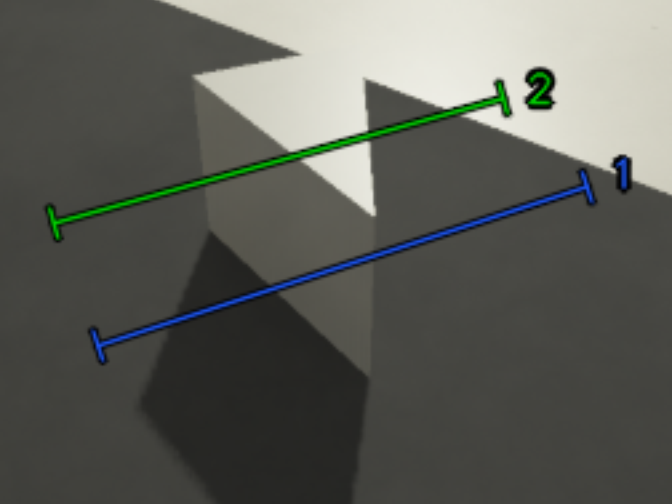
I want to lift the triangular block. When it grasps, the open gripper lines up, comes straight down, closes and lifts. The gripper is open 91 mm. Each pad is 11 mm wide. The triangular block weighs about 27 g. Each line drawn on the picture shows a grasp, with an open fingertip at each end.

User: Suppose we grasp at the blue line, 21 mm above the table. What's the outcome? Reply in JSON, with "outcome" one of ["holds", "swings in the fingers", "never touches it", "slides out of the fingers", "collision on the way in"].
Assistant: {"outcome": "holds"}
